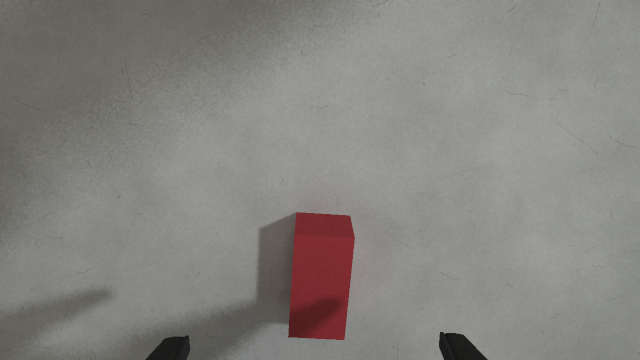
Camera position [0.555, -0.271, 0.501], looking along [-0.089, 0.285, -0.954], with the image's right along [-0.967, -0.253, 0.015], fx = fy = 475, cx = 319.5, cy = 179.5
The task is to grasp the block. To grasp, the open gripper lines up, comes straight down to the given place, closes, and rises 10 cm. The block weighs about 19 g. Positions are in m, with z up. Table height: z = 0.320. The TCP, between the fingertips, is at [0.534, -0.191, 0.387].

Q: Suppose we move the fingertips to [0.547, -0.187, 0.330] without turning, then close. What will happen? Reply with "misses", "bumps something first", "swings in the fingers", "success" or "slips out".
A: success
